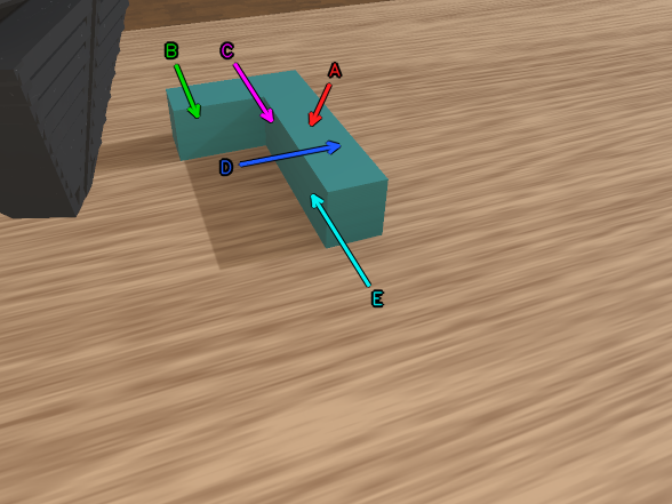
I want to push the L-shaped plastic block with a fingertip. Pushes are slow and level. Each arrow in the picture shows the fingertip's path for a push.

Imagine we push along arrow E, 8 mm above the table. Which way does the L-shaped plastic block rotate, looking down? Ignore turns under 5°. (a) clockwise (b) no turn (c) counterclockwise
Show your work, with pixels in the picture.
The push goes from (368, 285) to (313, 196).
In the picture, it goes mostly up.
The center of mass is at (280, 137). Projected to the push's height, it's at (280, 144).
The push's line passes through the center of mass.
Pushing up, through the center of mass, slides it with almost no turn.
Answer: b
